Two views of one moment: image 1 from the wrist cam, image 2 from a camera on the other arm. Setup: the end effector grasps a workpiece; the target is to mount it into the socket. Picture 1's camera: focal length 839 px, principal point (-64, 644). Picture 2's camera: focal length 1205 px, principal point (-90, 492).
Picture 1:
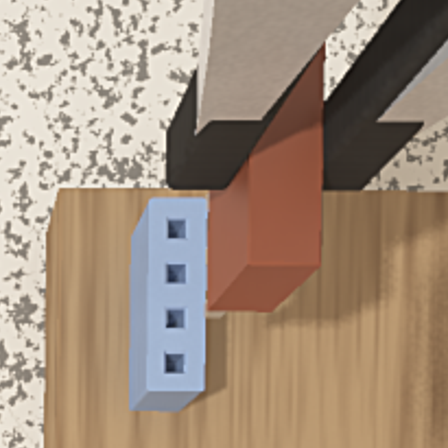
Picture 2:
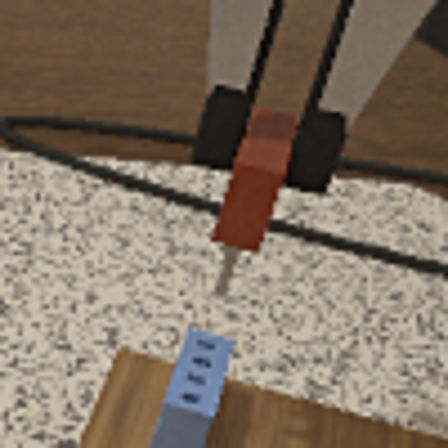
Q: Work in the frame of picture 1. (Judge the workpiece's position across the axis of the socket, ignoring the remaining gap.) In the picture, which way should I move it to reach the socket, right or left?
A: right
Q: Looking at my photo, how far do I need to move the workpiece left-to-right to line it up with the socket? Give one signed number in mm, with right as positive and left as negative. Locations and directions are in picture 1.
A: +1 mm
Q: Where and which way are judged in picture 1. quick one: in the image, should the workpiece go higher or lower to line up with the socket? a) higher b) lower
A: b
